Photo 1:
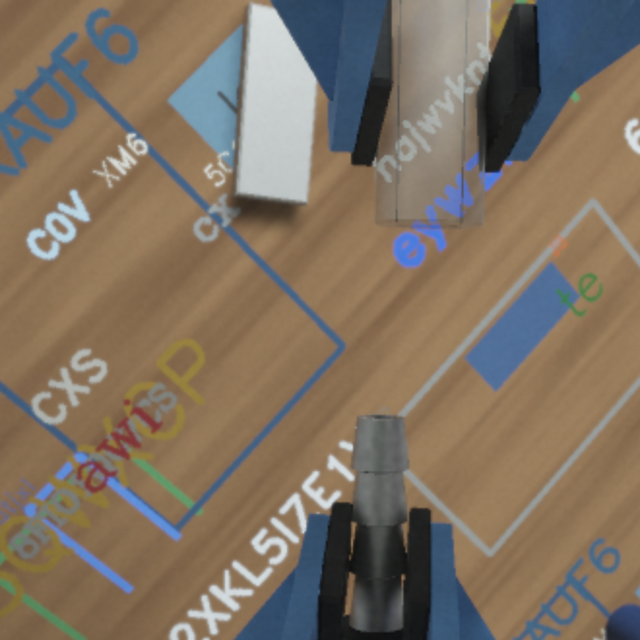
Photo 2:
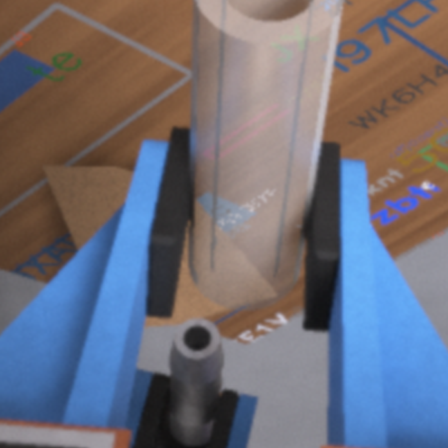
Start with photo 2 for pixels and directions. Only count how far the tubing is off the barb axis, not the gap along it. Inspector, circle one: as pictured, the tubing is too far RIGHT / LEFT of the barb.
Right

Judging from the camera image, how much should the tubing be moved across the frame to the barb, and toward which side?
4.8 mm toward the left

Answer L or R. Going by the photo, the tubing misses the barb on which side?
R

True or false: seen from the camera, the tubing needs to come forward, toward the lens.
False

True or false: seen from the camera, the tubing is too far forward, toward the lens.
True

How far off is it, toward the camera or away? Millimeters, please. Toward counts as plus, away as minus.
+1.7 mm
